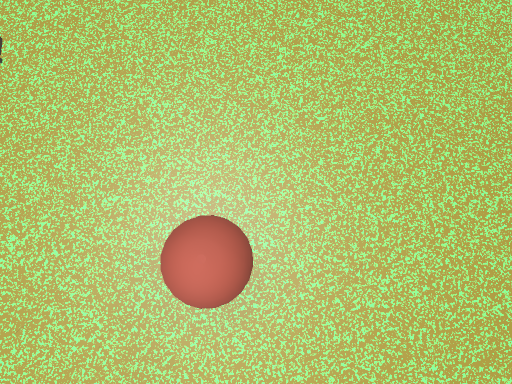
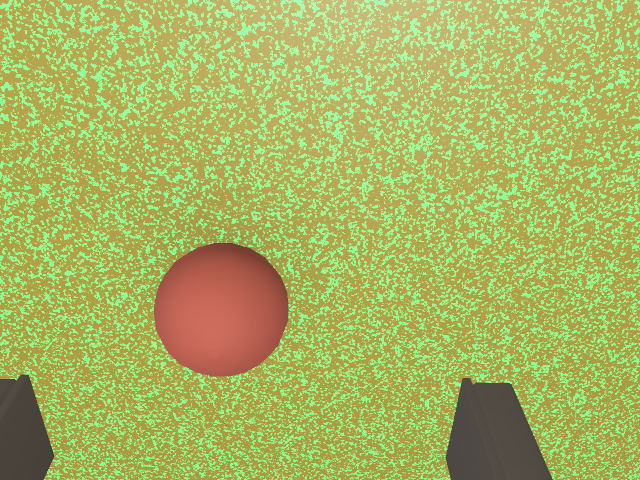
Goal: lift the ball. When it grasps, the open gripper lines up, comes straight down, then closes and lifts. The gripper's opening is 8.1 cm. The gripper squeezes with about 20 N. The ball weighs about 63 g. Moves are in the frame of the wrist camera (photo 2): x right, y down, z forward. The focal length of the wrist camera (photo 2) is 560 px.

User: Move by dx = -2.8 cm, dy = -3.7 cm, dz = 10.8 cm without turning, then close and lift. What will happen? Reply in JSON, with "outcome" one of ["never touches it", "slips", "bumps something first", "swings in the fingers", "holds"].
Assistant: {"outcome": "never touches it"}
